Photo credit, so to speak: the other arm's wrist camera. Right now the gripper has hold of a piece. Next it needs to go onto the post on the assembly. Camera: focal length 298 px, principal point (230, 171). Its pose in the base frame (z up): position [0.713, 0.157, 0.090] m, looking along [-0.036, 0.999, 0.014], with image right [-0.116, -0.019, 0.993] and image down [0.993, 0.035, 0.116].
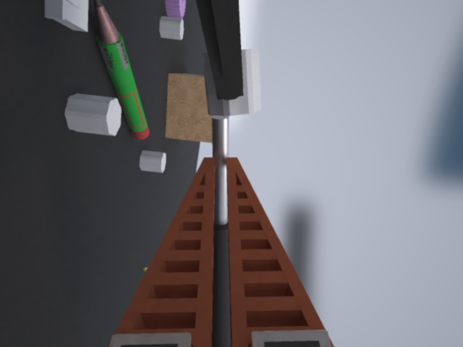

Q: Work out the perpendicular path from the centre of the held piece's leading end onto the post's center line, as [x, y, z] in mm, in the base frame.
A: [0.7, 0.0, -5.6]
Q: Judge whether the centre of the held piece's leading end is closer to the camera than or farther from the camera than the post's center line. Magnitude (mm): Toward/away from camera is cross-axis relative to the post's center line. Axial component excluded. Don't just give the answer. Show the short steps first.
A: Leading end at (234, 111), post at (220, 117)
Gap along the axis ≈ 2.4 mm
Pushed straight on, it lands at (234, 117)
Its miss has a component of 0.0 px farther from the camera
Scale that way ≈ 0.62 px/mm
Offset = 0.0 / 0.62 = 0.0 mm
Answer: 0.0 mm
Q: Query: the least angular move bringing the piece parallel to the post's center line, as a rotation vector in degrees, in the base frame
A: [-3, 5, 4]
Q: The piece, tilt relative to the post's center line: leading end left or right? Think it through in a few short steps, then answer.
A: Leading end at (234, 111)
10 mm back along its center line: (232, 86)
If it were straight, that would be at (234, 86)
The difference has a component of 2.3 px left
At about 2.54 px/mm, that's 2.3 / 2.54 = 0.9 mm
Its rear end leans asin(0.9 / 10) = 5° that way, so its leading end points right
Answer: Right
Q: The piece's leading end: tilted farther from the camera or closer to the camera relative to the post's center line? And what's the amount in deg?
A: Closer, 5°
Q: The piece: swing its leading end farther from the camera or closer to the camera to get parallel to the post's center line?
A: Farther
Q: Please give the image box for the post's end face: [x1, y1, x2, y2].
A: [211, 114, 229, 119]
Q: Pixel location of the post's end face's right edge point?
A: (229, 117)
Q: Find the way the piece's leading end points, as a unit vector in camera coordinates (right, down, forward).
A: [0.08, 0.94, 0.34]
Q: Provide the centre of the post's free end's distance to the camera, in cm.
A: 12.4 cm
